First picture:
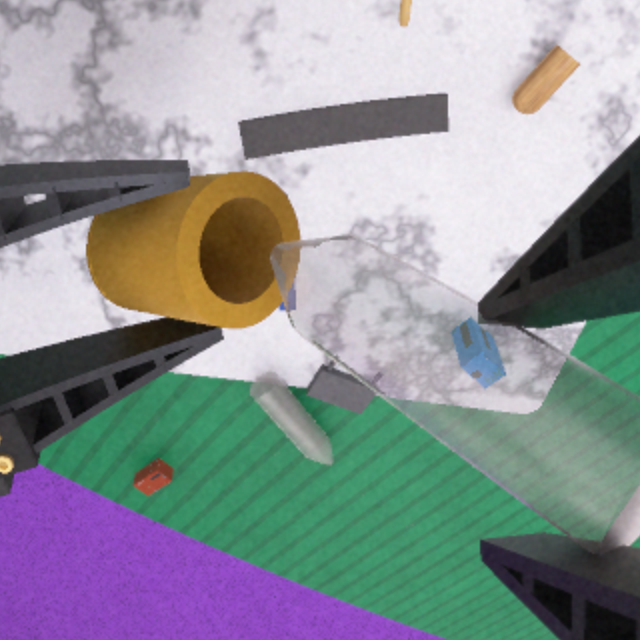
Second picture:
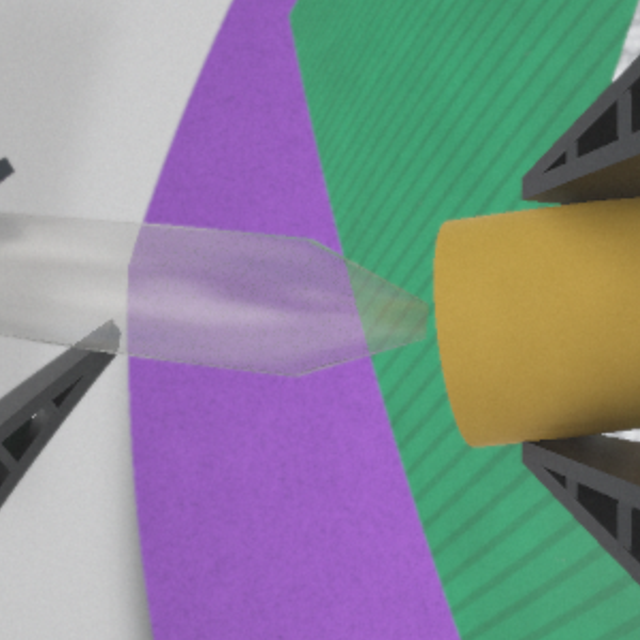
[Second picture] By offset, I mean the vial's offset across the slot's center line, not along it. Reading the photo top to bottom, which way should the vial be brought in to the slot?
Toward the bottom
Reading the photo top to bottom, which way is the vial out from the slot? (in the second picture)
Toward the top
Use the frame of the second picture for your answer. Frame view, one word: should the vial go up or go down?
down
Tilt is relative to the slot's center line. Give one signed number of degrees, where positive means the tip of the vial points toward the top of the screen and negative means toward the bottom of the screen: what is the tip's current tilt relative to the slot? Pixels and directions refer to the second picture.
-13
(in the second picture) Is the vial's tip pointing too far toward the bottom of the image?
Yes
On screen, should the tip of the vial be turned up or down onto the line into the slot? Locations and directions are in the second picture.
up
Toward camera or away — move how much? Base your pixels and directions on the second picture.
5.1 mm toward the camera.
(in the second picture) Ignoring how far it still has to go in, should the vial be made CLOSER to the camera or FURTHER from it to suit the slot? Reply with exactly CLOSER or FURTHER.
CLOSER
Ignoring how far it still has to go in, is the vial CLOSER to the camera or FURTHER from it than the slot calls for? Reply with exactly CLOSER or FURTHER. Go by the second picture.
FURTHER
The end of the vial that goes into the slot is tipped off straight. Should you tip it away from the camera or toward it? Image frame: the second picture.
toward
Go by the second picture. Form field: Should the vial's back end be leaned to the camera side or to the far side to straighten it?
The back end should be leaned 12° to the far side.
